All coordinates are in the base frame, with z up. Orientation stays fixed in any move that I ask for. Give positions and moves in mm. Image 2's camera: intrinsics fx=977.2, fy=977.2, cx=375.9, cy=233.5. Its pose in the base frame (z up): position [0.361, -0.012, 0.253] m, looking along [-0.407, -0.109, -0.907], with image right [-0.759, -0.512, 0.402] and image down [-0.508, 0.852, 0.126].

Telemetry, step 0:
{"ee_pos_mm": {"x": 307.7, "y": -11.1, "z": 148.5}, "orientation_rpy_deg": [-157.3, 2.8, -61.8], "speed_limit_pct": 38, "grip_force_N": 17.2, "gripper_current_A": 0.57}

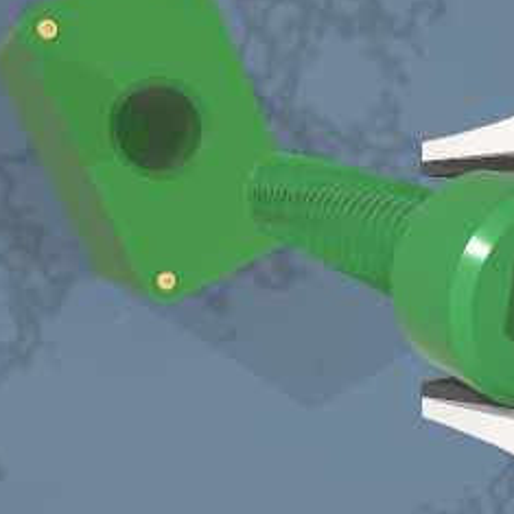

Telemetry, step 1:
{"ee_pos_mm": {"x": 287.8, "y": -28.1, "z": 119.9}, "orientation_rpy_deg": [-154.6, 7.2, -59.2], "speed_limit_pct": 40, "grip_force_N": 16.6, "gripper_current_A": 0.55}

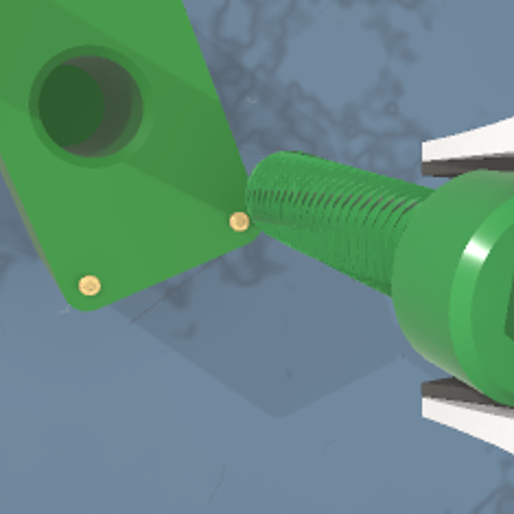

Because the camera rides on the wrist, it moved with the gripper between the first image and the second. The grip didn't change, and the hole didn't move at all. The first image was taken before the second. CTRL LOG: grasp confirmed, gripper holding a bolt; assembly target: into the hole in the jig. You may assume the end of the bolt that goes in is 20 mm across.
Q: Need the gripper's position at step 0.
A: {"x": 307.7, "y": -11.1, "z": 148.5}

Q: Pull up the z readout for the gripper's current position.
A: 119.9 mm

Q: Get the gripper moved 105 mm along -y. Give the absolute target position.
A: {"x": 287.8, "y": -133.1, "z": 119.9}
